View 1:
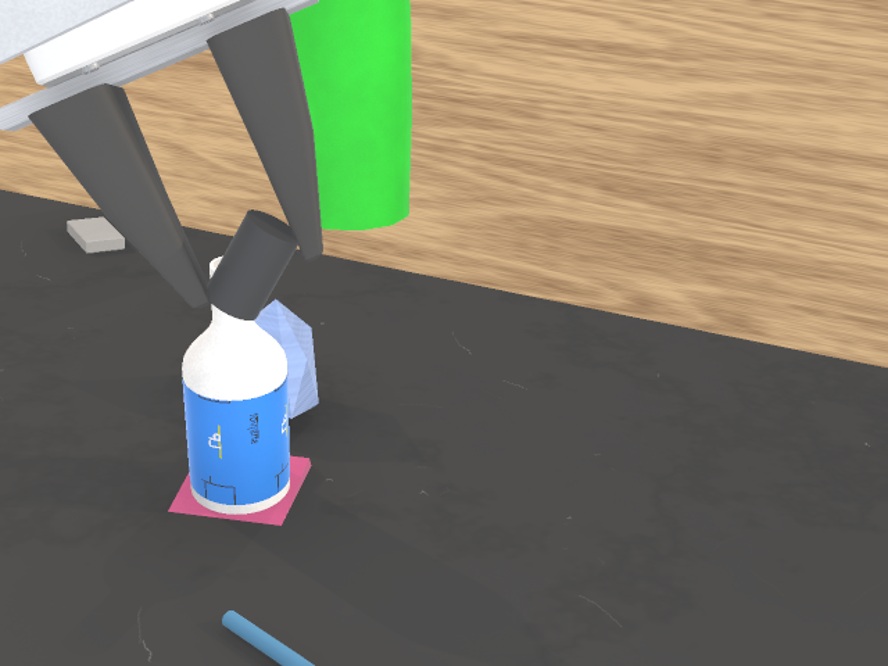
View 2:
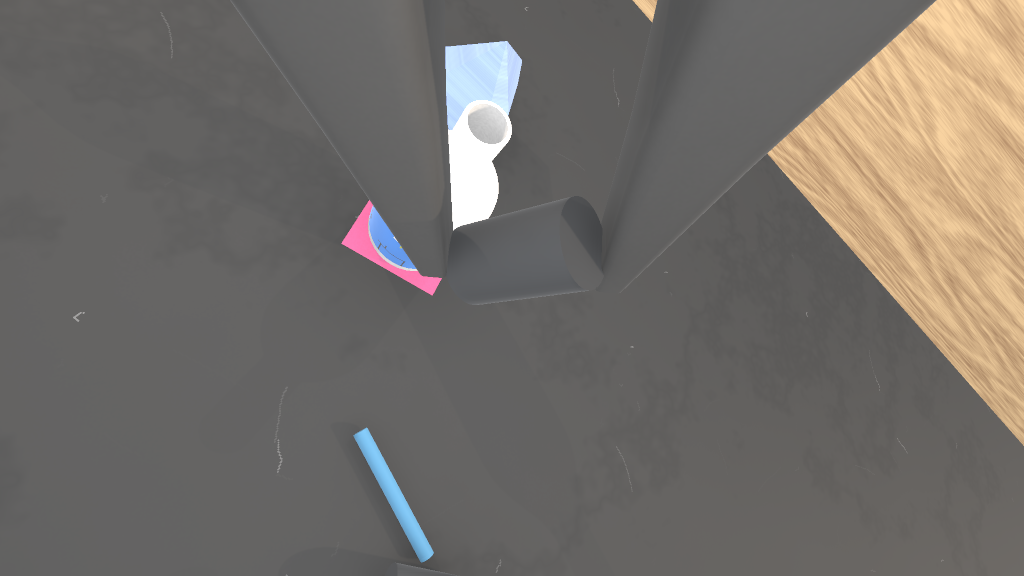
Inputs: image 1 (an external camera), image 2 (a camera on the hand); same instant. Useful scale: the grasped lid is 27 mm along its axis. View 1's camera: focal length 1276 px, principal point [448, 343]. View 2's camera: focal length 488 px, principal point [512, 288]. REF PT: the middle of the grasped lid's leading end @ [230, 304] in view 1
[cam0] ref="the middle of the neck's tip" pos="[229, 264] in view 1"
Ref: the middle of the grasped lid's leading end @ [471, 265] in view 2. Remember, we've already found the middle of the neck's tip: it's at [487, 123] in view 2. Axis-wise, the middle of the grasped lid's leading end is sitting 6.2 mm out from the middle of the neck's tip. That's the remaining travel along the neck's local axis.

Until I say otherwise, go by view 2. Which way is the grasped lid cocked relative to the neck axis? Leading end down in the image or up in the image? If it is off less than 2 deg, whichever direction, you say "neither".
neither
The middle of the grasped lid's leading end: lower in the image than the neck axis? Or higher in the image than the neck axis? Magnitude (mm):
lower, 37.6 mm
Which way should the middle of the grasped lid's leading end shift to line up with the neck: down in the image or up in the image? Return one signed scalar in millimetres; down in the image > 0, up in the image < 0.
-37.6
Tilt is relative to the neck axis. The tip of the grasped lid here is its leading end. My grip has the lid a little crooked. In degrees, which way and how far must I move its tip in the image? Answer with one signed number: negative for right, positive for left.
-30°
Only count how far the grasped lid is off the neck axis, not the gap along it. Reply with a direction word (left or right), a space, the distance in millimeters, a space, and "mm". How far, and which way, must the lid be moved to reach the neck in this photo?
right 5.7 mm
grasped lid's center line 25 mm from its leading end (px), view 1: [270, 232]
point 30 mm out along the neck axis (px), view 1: [225, 177]
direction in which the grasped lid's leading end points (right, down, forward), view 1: [-0.51, 0.81, 0.31]
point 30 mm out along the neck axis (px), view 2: [543, 46]
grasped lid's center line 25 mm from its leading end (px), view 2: [573, 245]
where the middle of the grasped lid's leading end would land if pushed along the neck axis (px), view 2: [462, 271]
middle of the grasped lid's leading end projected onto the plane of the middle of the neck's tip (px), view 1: [231, 322]
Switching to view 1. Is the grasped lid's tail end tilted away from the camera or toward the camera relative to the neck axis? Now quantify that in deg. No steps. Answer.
away, 4 deg
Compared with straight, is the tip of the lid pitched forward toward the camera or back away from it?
The tip is pitched forward toward the camera.
